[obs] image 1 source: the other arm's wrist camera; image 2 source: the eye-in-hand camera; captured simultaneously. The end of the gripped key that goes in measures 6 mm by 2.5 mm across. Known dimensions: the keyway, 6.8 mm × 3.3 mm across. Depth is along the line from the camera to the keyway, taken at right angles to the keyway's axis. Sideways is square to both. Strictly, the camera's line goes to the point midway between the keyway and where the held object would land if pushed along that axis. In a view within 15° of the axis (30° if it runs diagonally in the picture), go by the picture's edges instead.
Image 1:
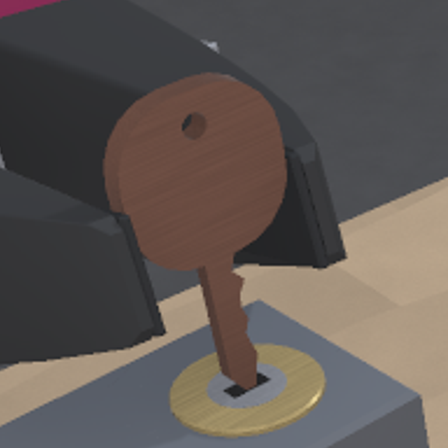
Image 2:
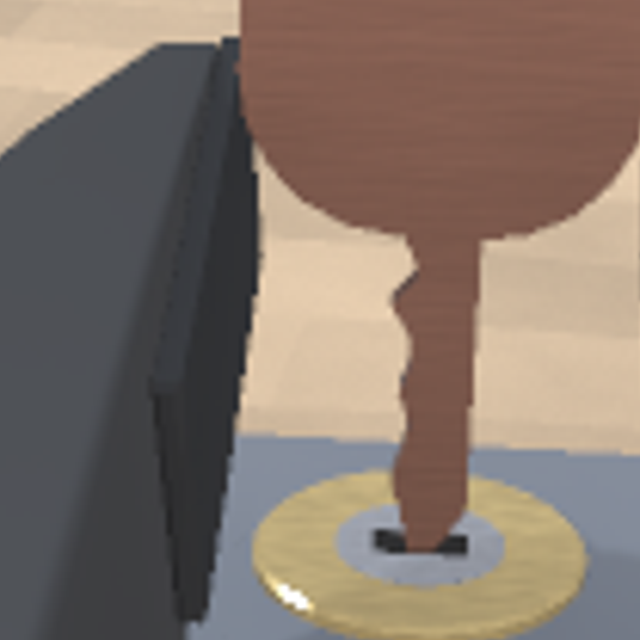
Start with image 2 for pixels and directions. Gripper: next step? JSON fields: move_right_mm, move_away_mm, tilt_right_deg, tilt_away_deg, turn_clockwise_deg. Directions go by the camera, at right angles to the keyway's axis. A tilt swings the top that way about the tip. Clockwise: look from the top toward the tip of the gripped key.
{"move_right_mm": 0.0, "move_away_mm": 0.0, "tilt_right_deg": 0, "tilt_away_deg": 0, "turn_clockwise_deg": 0}
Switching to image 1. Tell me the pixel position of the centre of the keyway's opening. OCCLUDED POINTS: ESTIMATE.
[246, 385]
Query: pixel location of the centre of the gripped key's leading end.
[246, 384]
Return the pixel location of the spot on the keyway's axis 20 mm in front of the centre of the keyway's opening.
[221, 275]
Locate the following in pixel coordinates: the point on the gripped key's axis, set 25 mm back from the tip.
[215, 245]
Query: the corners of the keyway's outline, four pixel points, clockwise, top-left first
[222, 390], [258, 371], [271, 379], [235, 398]
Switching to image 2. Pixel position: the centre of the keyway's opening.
[420, 543]
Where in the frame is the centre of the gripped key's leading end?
[420, 541]
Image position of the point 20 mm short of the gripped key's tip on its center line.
[434, 278]
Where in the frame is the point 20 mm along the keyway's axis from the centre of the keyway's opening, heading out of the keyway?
[434, 280]
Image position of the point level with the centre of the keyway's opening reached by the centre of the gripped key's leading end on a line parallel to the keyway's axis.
[420, 543]
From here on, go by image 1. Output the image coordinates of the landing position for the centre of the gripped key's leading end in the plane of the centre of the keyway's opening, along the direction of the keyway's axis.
[246, 385]
